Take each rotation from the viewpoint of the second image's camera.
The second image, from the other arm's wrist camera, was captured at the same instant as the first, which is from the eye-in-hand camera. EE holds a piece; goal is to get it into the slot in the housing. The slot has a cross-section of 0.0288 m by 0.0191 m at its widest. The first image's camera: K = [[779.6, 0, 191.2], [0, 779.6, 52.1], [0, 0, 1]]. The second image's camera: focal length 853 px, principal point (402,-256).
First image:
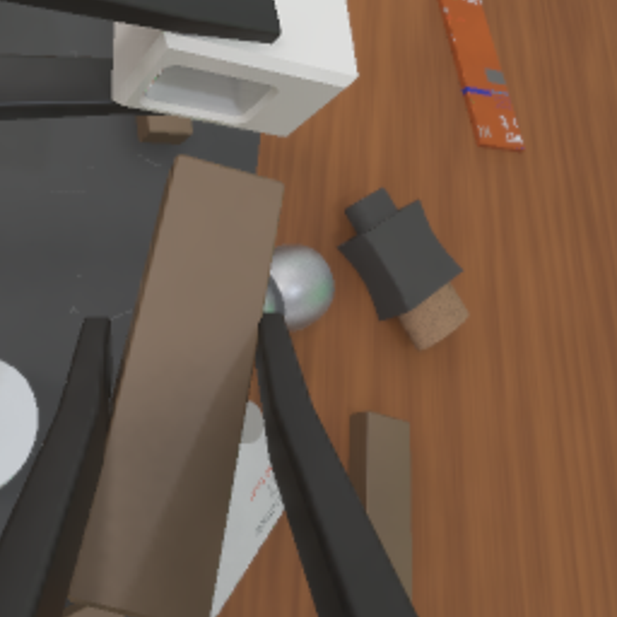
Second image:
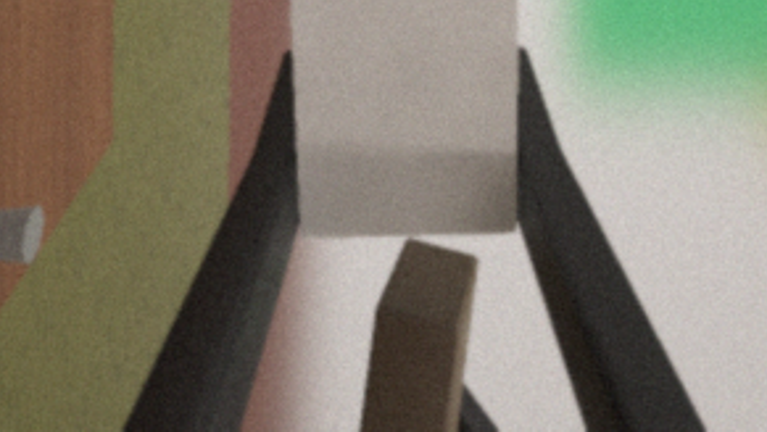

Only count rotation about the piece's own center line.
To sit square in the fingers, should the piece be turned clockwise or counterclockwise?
clockwise
